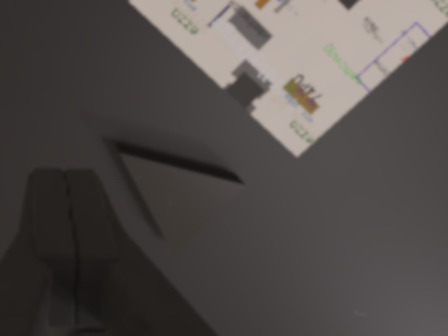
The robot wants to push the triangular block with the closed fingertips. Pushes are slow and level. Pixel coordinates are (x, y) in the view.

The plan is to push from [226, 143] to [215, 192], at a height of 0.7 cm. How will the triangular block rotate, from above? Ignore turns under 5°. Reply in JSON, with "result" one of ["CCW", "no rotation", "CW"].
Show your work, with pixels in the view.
In the view, it goes mostly down.
The center of mass is at [176, 192].
The push's line passes right of the center of mass.
Pushing down, right of the center of mass, turns it clockwise.
Answer: {"result": "CW"}
